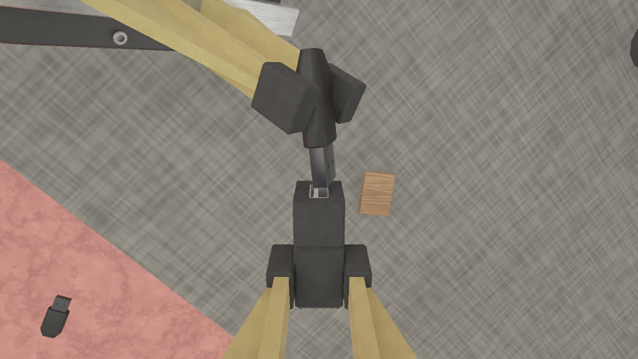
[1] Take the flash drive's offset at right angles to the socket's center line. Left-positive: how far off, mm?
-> -1.8 mm
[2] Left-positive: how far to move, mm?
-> 1.8 mm
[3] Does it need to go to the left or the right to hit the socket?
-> left
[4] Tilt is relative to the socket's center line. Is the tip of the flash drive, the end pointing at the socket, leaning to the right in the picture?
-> Yes
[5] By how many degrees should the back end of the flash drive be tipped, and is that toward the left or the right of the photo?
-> 6°, toward the right.
